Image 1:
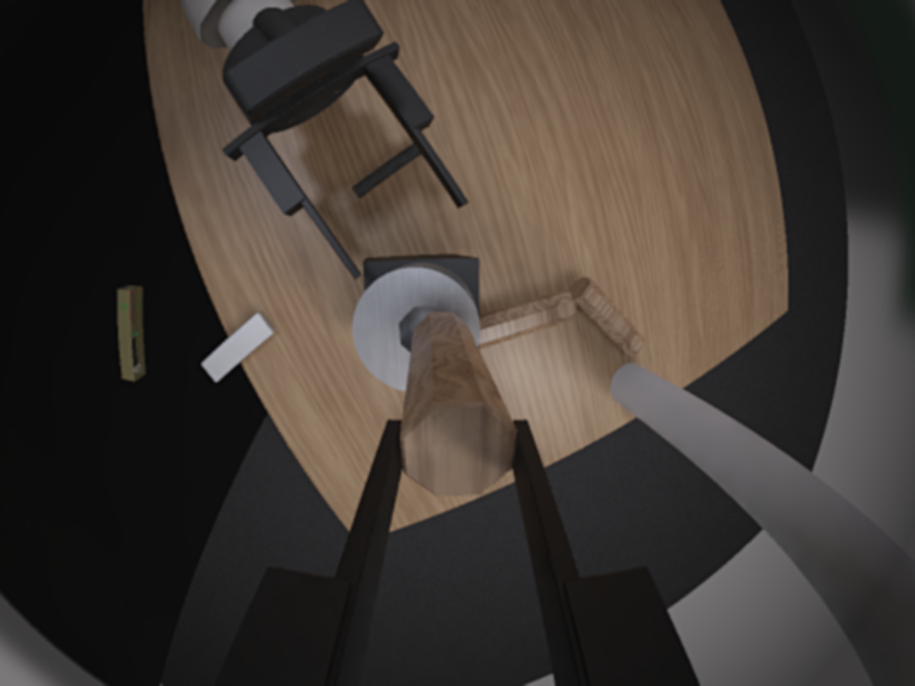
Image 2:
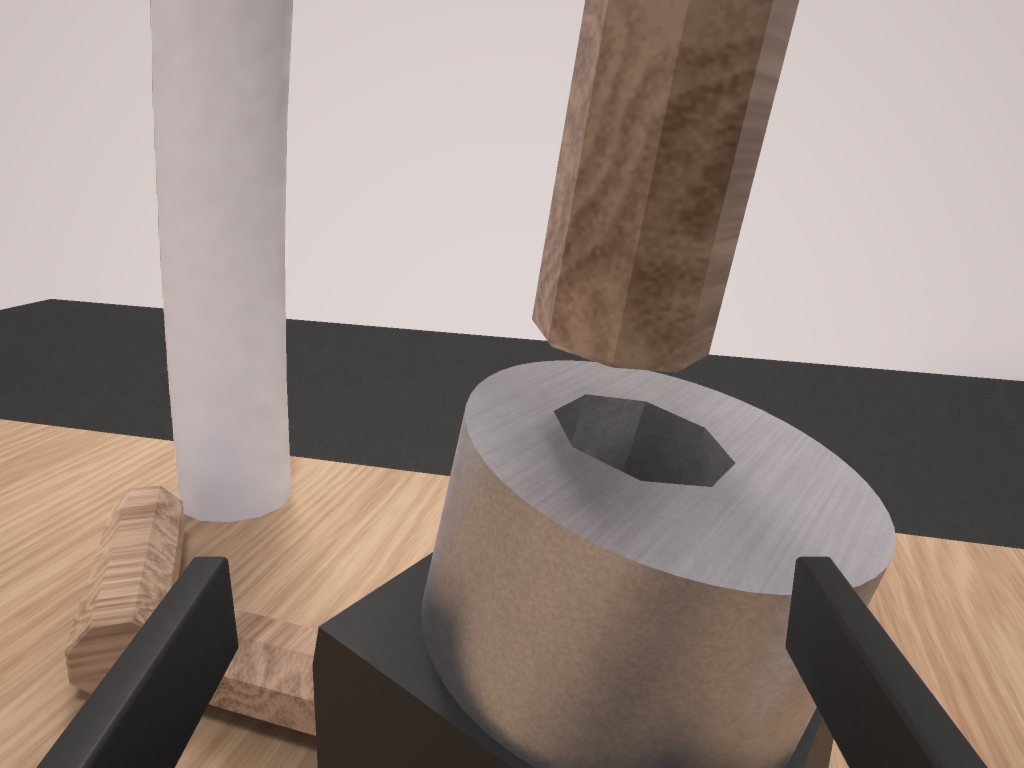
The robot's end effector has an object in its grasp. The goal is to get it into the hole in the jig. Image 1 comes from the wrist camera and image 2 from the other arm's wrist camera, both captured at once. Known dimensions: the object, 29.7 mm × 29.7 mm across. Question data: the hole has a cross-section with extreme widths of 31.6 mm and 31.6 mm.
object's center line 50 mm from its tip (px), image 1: [446, 371]
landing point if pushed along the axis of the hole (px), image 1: [442, 331]
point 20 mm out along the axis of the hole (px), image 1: [422, 342]
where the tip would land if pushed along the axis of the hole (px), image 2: [595, 415]
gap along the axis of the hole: 15.2 mm

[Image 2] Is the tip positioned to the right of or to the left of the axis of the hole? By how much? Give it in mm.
left, 9.5 mm

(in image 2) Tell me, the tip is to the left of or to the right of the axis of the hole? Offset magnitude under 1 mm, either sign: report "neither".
left
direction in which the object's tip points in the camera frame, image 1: [-0.08, -0.28, 0.96]
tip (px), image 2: [617, 341]
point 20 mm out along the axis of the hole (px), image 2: [676, 336]
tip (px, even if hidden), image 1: [441, 338]

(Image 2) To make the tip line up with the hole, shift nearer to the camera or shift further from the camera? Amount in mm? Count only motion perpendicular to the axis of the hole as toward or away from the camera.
nearer, 2.5 mm

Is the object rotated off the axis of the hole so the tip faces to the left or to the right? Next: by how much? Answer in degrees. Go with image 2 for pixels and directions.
right, 5°

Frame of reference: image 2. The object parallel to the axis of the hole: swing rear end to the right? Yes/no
yes

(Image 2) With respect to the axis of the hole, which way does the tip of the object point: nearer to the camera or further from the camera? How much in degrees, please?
nearer, 1°
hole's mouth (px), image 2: [643, 436]
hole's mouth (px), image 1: [426, 332]
